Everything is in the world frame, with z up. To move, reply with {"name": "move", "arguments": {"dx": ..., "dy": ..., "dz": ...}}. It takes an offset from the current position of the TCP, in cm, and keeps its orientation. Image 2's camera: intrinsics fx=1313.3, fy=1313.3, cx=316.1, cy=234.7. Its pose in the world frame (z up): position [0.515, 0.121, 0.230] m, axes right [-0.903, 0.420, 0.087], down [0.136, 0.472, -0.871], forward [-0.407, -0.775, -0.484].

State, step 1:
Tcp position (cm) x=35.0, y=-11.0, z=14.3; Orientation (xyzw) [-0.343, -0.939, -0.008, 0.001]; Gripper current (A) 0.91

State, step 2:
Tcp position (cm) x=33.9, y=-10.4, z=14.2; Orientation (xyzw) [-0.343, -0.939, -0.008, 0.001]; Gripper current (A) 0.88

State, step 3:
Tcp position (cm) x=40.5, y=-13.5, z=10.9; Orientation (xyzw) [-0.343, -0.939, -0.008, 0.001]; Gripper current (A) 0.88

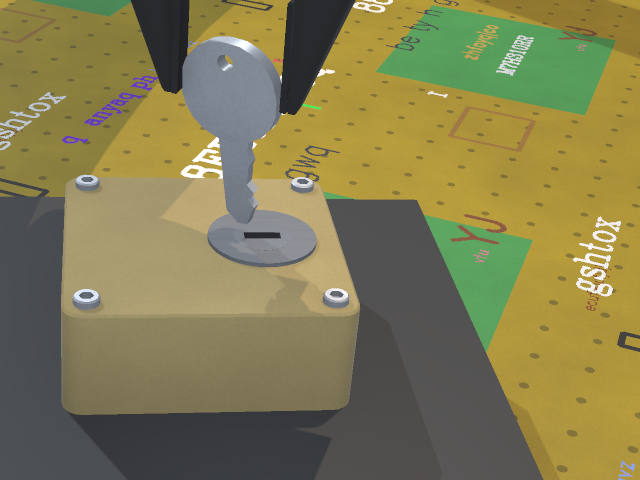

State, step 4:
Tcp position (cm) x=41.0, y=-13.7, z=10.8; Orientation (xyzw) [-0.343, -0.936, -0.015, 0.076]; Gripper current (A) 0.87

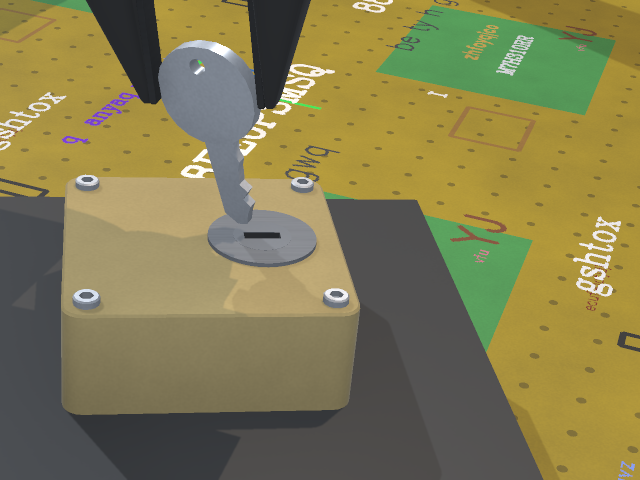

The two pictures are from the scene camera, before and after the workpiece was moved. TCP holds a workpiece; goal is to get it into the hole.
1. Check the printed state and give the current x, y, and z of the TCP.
x=41.0, y=-13.7, z=10.8

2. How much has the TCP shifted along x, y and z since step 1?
x=6.0, y=-2.7, z=-3.5

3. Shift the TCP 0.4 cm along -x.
{"name": "move", "arguments": {"dx": -0.4, "dy": 0.0, "dz": 0.0}}
